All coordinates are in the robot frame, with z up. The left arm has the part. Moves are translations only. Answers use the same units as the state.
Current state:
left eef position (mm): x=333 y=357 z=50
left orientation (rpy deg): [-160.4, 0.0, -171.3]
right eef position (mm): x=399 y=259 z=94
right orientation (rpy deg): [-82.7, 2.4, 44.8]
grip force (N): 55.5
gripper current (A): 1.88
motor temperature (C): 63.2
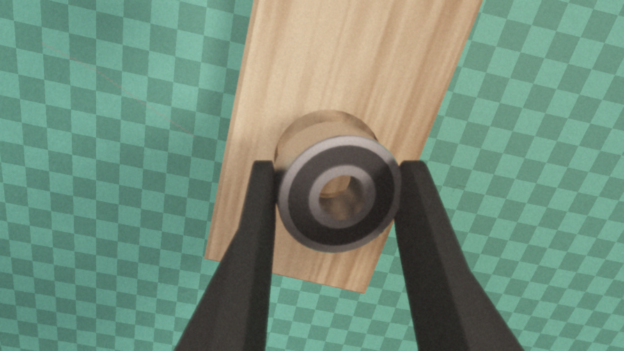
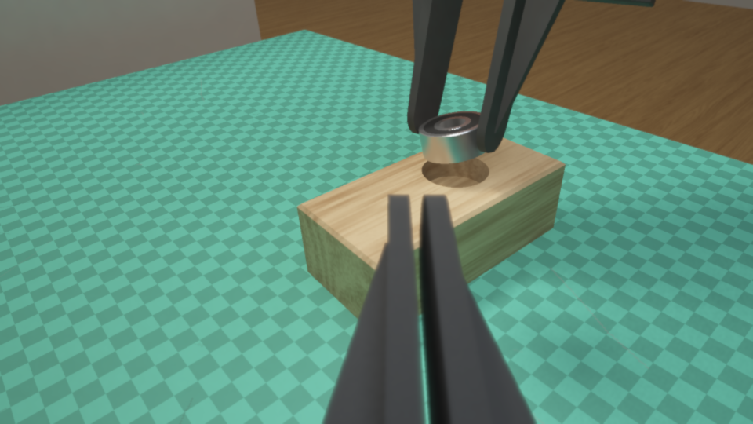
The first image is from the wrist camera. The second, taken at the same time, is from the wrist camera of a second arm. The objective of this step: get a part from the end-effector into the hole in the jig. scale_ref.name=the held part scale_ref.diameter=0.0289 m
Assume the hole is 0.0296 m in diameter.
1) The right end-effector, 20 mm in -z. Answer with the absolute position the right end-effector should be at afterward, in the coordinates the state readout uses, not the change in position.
x=399 y=259 z=74
